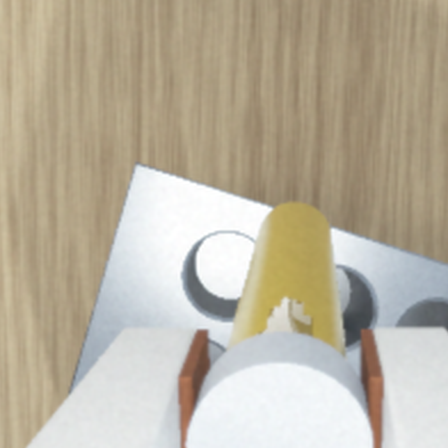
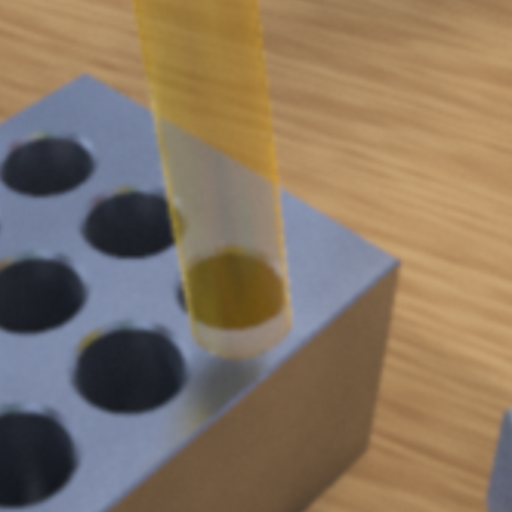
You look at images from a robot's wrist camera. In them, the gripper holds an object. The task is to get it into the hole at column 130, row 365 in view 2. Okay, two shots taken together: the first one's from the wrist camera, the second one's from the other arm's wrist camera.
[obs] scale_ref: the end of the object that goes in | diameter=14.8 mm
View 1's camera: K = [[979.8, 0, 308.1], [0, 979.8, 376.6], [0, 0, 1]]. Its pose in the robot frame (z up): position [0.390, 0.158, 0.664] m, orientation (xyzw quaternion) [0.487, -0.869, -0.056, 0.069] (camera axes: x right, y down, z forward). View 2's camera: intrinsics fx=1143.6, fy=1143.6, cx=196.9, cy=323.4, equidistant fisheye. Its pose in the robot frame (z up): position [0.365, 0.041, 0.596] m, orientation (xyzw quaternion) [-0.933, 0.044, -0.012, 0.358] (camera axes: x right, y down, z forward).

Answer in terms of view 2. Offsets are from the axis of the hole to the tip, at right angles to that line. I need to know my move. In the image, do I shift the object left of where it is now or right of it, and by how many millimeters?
Left of it, 17 mm
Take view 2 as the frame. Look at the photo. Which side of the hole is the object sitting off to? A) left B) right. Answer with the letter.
B
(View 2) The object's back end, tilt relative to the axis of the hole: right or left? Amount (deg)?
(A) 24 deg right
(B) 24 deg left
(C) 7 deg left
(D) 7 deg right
C
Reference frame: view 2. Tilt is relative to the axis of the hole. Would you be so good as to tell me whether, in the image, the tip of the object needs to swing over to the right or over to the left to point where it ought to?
It needs to swing 7° over to the left.
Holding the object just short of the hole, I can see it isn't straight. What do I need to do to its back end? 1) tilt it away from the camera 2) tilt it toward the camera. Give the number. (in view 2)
2
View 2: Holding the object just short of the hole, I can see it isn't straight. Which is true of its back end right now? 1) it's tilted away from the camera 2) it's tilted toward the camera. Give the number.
1
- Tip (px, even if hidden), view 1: (294, 239)
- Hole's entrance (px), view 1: (333, 309)
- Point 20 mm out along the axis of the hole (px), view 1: (343, 320)
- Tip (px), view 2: (242, 328)
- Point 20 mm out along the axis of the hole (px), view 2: (122, 273)
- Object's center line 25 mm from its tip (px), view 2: (222, 187)
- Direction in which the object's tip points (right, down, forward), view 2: [0.13, 0.75, 0.64]
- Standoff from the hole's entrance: 7 mm
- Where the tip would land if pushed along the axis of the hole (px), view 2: (241, 359)
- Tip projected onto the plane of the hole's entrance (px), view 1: (292, 238)
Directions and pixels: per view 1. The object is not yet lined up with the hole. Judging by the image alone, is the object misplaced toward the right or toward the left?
Toward the left
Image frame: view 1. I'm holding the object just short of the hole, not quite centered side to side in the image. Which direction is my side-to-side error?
Leftward.
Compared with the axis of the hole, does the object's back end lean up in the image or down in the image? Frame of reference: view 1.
Down
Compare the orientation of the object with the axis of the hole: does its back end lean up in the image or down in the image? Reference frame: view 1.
Down
